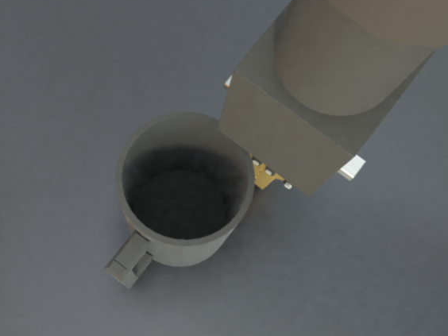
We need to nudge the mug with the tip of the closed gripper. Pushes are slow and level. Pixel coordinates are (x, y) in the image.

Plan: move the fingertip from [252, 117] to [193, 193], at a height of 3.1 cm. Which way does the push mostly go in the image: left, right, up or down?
down

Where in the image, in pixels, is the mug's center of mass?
[175, 209]

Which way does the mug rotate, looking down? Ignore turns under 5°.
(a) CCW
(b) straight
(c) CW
b
